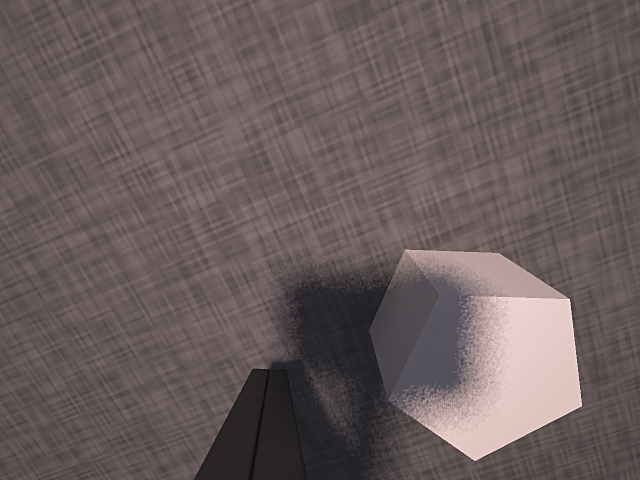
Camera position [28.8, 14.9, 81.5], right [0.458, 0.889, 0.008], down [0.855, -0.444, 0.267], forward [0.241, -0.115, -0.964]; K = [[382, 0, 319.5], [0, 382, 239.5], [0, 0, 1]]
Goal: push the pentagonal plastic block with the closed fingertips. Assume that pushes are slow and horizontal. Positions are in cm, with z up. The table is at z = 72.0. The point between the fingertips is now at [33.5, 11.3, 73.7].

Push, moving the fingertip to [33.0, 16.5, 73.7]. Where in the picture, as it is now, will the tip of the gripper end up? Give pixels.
[468, 277]

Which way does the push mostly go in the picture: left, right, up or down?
right

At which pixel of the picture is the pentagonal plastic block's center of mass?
[463, 338]

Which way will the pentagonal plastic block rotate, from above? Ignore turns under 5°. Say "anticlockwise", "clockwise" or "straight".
clockwise

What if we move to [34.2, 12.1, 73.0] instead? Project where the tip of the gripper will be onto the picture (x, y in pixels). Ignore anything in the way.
[316, 379]
